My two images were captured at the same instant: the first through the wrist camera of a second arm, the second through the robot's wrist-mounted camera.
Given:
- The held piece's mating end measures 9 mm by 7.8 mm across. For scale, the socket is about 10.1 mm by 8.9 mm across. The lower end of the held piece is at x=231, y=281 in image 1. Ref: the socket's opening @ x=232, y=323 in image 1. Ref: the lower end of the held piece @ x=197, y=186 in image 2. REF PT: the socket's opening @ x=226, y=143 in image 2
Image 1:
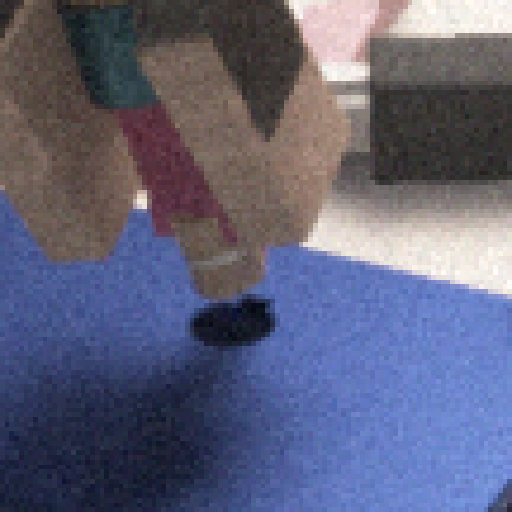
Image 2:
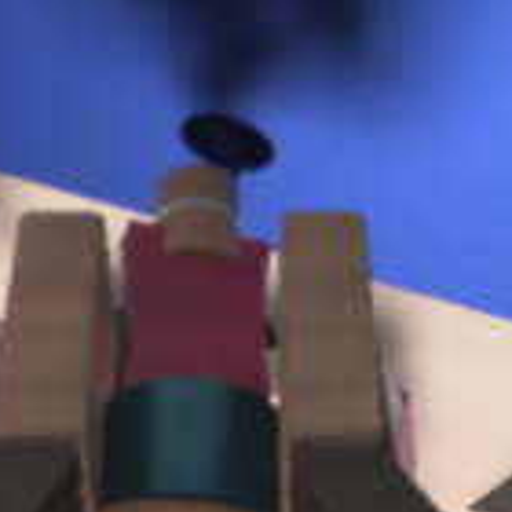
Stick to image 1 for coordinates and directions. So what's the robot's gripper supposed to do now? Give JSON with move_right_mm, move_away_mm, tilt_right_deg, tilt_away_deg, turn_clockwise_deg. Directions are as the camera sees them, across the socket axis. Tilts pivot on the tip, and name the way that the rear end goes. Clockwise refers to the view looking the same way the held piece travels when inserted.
{"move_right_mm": -0.3, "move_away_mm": 1.9, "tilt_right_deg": 14, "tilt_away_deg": -5, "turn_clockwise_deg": -9}
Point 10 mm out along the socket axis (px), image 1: x=226, y=242
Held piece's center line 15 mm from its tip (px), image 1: x=186, y=154
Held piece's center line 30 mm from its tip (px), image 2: x=190, y=484
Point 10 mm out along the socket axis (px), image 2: x=198, y=231
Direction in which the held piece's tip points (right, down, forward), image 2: [0.00, -0.87, 0.49]
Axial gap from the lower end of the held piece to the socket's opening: 6.3 mm
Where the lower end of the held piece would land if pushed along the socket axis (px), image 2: x=215, y=131
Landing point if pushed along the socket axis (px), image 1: x=235, y=332
